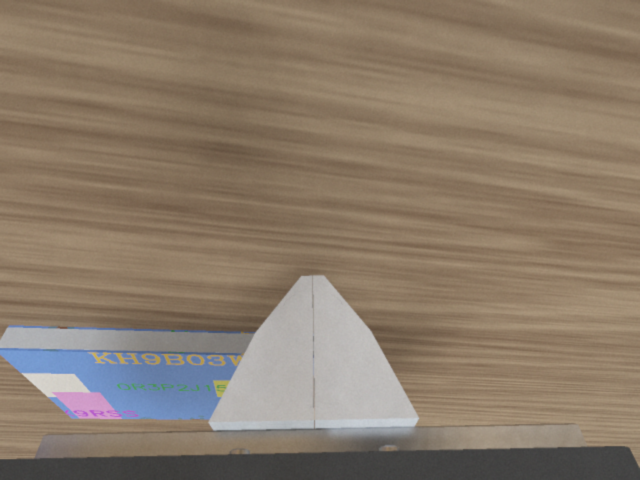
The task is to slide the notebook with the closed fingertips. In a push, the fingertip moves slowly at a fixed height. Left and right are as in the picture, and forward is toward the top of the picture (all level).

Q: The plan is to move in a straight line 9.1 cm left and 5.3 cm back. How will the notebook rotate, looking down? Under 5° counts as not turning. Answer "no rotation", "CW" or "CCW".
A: CCW

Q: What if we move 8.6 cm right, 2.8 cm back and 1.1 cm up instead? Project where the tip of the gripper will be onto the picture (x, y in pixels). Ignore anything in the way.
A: [538, 343]

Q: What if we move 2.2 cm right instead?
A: [375, 278]
